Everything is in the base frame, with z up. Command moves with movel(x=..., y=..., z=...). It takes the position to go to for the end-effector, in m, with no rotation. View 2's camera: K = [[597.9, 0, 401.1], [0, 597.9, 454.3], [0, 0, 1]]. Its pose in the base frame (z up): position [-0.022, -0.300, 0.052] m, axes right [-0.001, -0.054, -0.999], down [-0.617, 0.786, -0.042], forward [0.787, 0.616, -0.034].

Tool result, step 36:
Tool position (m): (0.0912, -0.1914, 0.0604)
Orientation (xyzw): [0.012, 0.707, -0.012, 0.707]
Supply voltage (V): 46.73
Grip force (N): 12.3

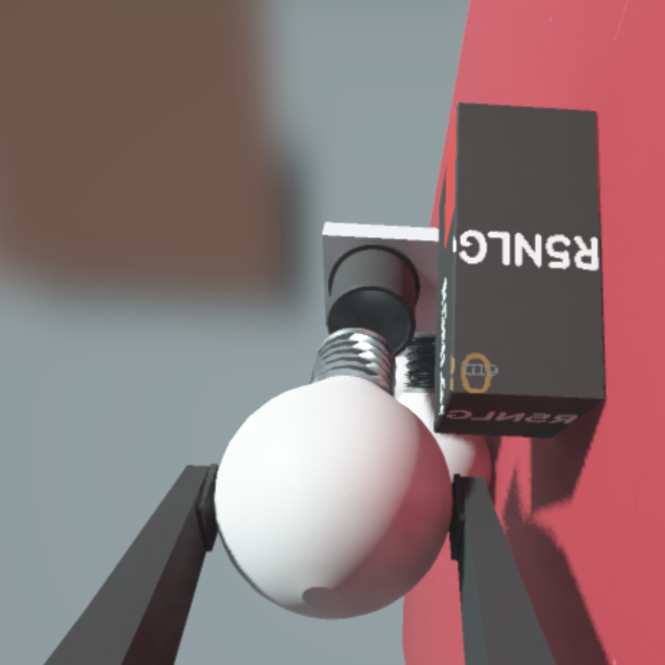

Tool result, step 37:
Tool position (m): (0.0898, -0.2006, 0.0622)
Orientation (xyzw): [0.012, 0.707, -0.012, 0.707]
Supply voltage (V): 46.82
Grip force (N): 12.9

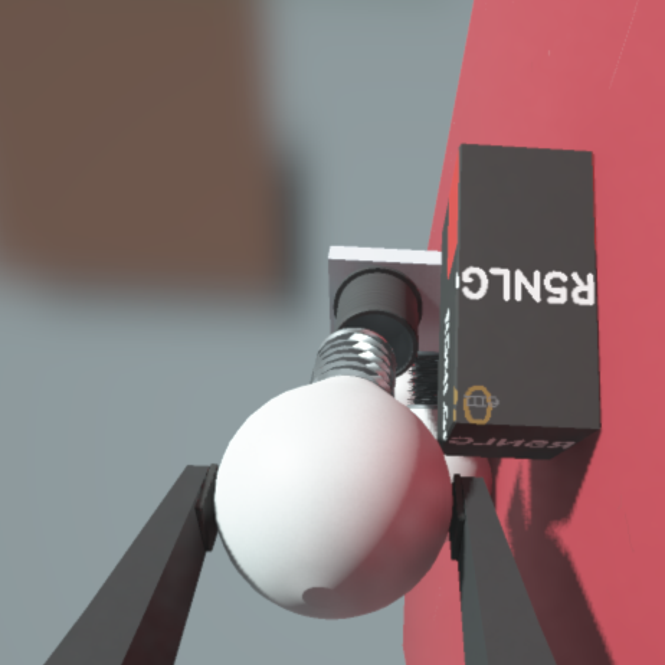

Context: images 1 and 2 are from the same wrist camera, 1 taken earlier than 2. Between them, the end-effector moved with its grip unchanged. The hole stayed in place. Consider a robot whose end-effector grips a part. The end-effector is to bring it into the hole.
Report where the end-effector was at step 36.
(0.0912, -0.1914, 0.0604)
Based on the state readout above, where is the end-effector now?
(0.0898, -0.2006, 0.0622)
